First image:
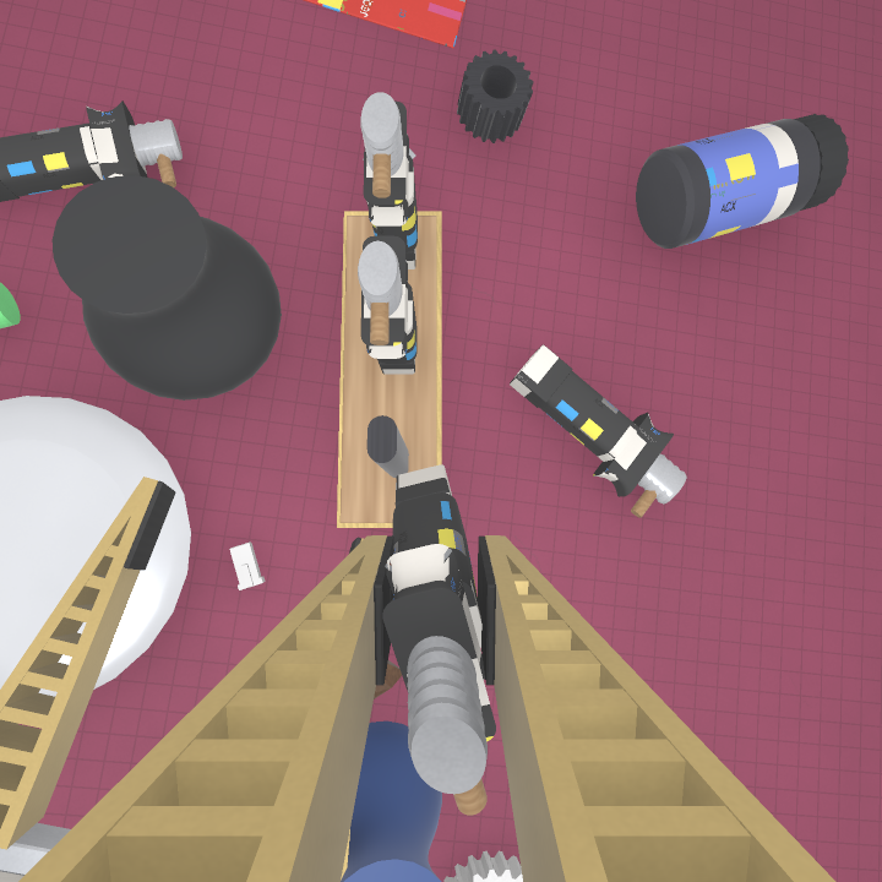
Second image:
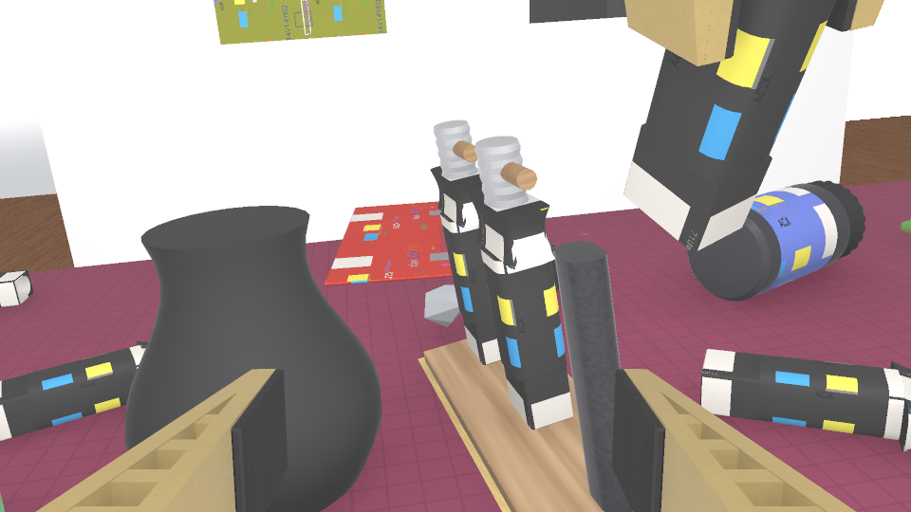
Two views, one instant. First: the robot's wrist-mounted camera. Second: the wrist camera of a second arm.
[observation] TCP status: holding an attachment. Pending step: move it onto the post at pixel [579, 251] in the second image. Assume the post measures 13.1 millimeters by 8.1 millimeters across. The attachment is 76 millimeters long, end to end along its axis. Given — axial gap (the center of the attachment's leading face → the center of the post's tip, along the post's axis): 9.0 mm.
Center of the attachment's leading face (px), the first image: (428, 499)
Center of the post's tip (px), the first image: (382, 439)
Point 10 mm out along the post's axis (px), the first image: (378, 433)
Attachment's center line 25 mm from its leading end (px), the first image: (432, 552)
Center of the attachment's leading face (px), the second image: (681, 210)
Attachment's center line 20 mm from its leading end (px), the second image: (714, 114)
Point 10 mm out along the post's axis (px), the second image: (573, 203)
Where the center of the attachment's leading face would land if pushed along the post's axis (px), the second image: (685, 258)
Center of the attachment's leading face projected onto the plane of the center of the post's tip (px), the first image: (428, 500)
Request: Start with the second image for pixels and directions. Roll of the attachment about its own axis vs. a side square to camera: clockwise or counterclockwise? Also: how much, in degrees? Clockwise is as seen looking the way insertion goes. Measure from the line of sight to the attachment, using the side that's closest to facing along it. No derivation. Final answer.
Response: 32.7° clockwise
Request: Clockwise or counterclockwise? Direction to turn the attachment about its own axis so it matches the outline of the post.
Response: Clockwise
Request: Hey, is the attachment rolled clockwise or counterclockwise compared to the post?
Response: Counterclockwise
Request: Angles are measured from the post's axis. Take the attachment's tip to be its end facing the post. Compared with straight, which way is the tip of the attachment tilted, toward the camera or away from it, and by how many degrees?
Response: Away from the camera, 24.7°
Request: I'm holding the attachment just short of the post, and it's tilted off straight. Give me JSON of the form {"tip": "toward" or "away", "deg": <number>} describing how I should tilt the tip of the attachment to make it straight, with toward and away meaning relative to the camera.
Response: {"tip": "toward", "deg": 24.7}
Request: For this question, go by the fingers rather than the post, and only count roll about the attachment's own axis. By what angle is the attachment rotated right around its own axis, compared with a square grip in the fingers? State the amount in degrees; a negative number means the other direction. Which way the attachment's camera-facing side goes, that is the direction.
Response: 13.6
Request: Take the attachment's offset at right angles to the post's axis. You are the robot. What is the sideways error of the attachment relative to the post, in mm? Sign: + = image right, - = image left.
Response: +19 mm
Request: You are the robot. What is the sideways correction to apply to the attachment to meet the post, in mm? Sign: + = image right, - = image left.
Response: -19 mm
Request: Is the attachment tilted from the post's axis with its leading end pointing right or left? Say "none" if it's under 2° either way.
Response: Left
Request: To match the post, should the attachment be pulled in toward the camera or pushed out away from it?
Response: Pushed out
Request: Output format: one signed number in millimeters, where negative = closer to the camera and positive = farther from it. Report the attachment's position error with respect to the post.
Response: -9
